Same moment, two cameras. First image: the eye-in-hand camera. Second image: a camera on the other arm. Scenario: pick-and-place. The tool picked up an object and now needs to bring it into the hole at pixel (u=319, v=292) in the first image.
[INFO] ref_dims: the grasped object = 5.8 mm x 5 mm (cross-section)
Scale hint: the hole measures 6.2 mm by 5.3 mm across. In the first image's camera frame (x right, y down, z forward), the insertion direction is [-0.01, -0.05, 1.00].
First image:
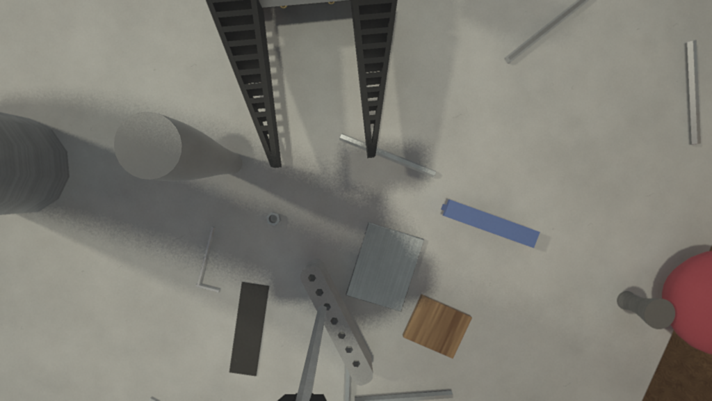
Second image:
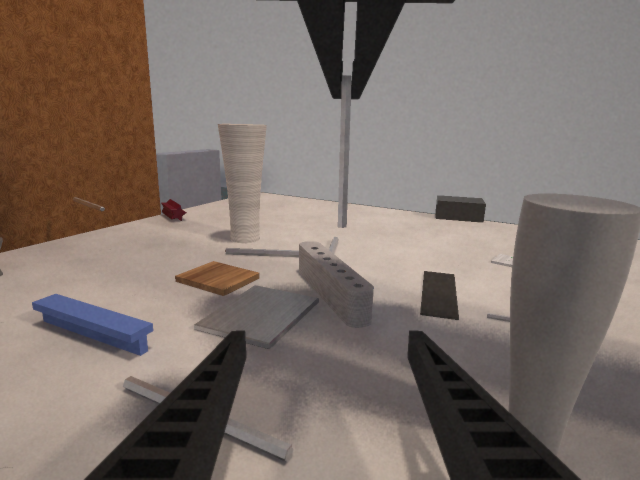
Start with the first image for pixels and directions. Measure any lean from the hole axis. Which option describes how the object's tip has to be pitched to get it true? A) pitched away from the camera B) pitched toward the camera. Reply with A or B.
A

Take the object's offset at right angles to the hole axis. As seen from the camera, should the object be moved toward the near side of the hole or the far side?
far

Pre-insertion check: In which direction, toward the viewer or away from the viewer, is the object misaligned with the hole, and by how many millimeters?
Toward the viewer, 2.7 mm

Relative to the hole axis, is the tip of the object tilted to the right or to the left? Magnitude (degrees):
Left, 1.5°

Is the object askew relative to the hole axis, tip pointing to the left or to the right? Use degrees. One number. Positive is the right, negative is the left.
-1.5

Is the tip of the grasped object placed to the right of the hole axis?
Yes

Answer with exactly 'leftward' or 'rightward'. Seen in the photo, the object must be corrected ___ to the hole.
leftward

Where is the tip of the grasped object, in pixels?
(322, 309)

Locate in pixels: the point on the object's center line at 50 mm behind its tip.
(311, 362)

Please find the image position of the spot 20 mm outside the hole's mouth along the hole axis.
(315, 303)

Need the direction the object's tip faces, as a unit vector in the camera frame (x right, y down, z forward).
[-0.03, -0.09, 1.00]

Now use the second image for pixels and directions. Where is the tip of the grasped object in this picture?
(342, 227)

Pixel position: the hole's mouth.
(349, 278)

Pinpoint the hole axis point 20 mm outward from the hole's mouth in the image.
(351, 245)

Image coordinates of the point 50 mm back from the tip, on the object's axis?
(344, 136)

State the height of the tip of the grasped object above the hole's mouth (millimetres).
31.2 mm

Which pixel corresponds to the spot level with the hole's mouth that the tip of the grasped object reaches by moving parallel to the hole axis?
(339, 278)

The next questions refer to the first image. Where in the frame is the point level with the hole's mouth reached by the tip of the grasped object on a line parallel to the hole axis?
(327, 290)

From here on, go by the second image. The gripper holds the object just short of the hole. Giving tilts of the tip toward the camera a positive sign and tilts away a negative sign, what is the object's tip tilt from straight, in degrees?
+2.7°

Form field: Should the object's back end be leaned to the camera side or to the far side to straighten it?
The back end should be leaned 2.7° to the camera side.
